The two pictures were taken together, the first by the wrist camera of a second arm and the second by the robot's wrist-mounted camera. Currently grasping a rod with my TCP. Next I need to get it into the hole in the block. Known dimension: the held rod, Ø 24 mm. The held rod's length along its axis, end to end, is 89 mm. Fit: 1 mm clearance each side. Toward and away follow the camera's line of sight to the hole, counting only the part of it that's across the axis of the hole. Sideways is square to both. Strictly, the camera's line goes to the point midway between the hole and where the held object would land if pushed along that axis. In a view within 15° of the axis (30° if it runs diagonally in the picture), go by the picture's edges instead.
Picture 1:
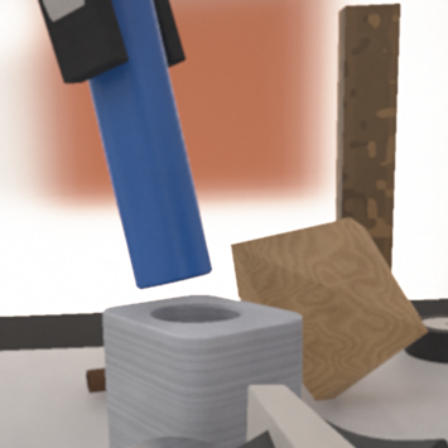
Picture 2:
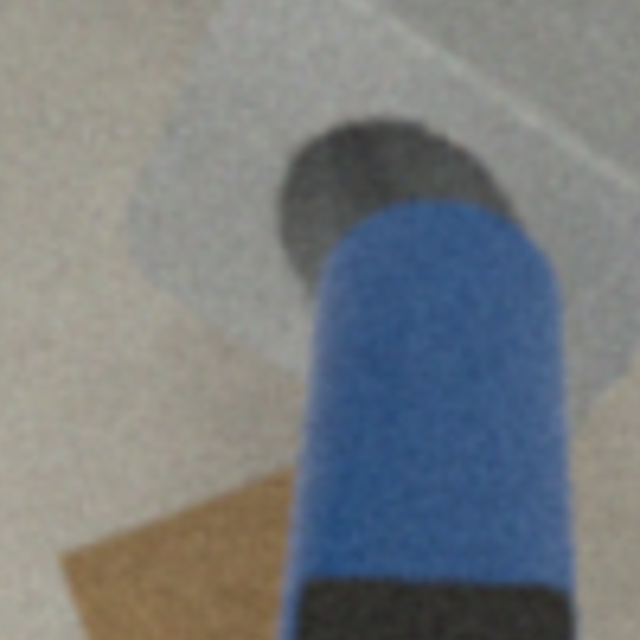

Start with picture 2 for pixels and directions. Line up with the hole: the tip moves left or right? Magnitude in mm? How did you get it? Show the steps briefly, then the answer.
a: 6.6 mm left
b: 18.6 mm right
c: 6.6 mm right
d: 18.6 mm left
Tip at (440, 302), hole at (395, 243)
Gap along the axis ≈ 8.9 mm
Pushed straight in, it lands at (462, 256)
Its miss has a component of 65.4 px right
Scale that way ≈ 9.93 px/mm
Offset = 65.4 / 9.93 = 6.6 mm
Final answer: a
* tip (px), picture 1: (175, 282)
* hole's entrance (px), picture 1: (196, 312)
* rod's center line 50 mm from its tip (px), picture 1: (138, 119)
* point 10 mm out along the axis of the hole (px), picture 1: (195, 279)
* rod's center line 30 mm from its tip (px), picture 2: (434, 501)
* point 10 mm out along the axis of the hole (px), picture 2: (368, 295)
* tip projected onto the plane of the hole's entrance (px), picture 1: (176, 310)
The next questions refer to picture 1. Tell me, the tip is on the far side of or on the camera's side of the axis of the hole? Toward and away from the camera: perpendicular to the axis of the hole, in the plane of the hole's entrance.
far side
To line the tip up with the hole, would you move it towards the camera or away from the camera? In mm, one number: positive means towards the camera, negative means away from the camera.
3.4
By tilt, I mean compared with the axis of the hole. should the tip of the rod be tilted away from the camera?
yes
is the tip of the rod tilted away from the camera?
no
